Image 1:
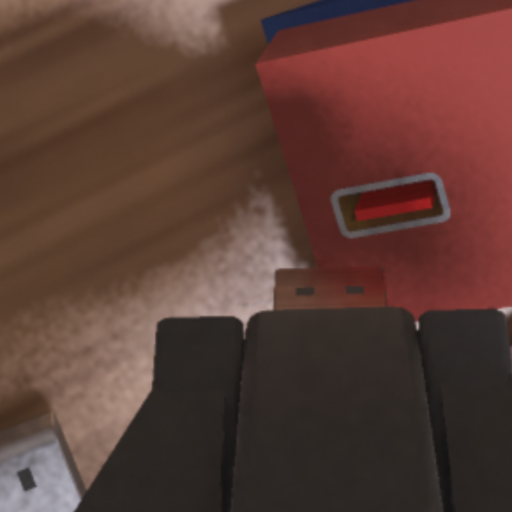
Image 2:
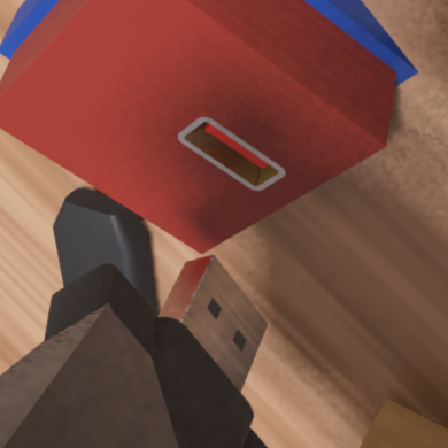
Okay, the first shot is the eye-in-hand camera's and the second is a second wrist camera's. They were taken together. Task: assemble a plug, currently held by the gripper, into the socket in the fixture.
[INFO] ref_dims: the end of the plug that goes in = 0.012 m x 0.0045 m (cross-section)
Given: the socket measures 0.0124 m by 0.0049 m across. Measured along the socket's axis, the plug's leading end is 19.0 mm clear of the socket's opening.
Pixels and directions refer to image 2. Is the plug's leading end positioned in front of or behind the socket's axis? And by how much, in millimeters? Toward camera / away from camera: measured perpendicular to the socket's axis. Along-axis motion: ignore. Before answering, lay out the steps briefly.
Image 2: tip at x=227, y=292, socket at x=231, y=154
Image 1: tip at x=329, y=284, socket at x=390, y=205
Let g be the gap along the axis, d the offset away from image 2's camera, and s the offset to the right in image 2
s ≈ 3.6 mm
In image 2 it looks 15.9 mm out along the axis: 0.76 g + 0.64 d - 0.01 s = 15.9
In image 1 it looks -3.5 mm across the axis (right is positive): -0.89 d - 0.46 s = -3.5
Solving: g = 19.2 mm, d = 2.1 mm
Final answer: Behind, 2.1 mm
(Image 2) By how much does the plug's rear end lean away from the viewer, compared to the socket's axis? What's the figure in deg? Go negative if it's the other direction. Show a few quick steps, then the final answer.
Tip at x=227, y=292
10 mm back along its center line: x=199, y=355
If it were straight, that would be at x=209, y=366
The difference has a component of 5.5 px toward the viewer
At about 4.2 px/mm, that's 5.5 / 4.2 = 1.3 mm
Its rear end leans asin(1.3 / 10) = 7° that way, so its tip points away from the viewer
Final answer: -7
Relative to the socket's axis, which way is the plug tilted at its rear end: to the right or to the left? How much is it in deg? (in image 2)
Left, 8°
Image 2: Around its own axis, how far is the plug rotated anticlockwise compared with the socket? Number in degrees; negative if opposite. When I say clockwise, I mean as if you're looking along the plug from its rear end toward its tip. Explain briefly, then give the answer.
Across its tip, its midline runs from x=199, y=256 to x=254, y=326
Matched to the socket, that would run from x=190, y=260 to x=263, y=323
So it's rolled about 14° clockwise
Final answer: -14
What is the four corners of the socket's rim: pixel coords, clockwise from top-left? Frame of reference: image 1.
x=336, y=196, x=434, y=178, x=444, y=215, x=347, y=232
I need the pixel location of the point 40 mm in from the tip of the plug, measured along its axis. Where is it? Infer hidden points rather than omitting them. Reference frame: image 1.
x=336, y=506
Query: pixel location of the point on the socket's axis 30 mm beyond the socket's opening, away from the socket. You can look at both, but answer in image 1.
x=348, y=328
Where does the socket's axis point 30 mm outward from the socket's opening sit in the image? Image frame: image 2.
x=178, y=356
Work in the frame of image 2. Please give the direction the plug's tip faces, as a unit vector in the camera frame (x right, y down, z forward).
[0.38, -0.65, 0.66]
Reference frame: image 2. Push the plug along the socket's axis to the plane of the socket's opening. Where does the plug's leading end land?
x=256, y=171
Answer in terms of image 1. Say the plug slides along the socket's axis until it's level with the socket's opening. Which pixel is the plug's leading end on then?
x=358, y=211
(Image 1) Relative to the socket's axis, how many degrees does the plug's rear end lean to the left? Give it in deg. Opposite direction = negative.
-11
